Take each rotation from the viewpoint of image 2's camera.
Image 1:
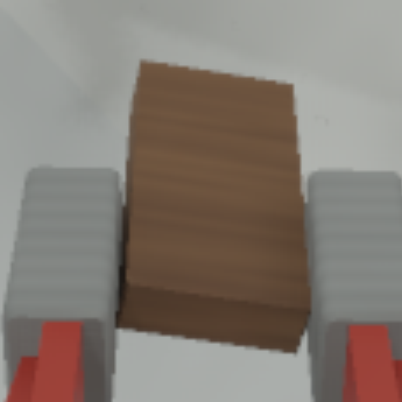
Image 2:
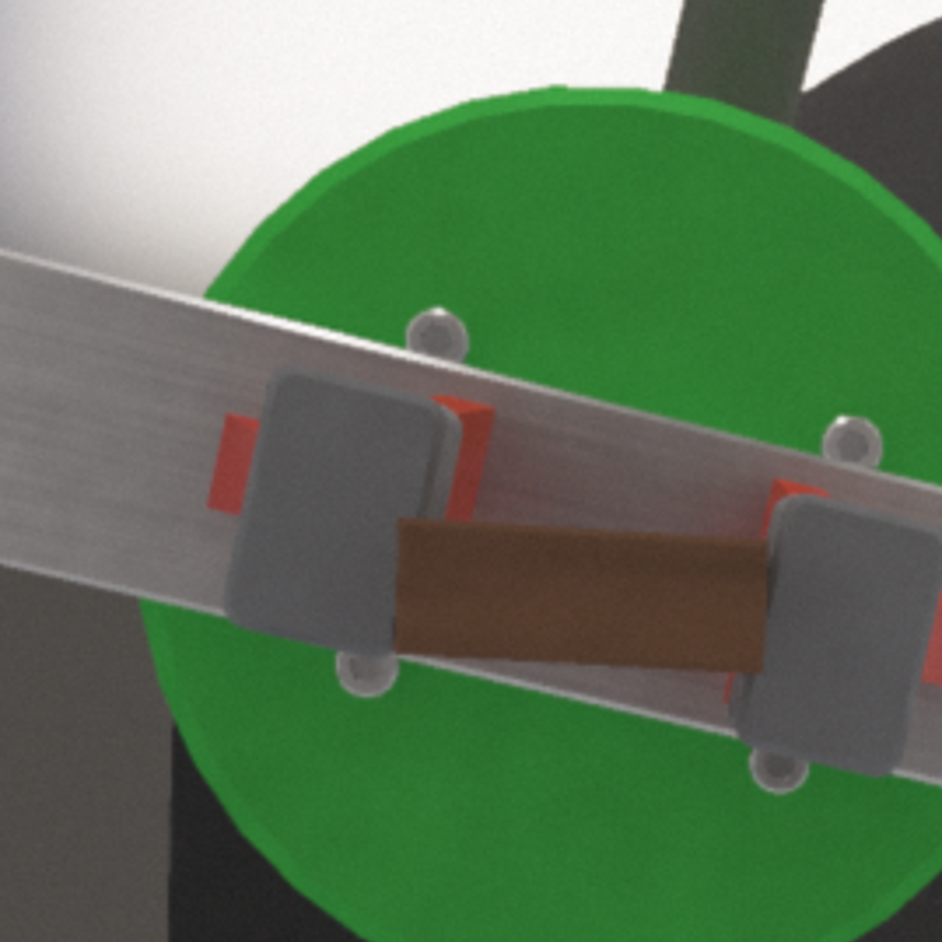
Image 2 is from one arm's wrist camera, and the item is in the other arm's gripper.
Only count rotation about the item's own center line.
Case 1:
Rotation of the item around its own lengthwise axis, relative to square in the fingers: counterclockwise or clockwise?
counterclockwise

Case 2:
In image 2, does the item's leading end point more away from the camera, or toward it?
toward

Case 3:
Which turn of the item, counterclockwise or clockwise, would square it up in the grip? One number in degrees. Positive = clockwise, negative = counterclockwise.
10
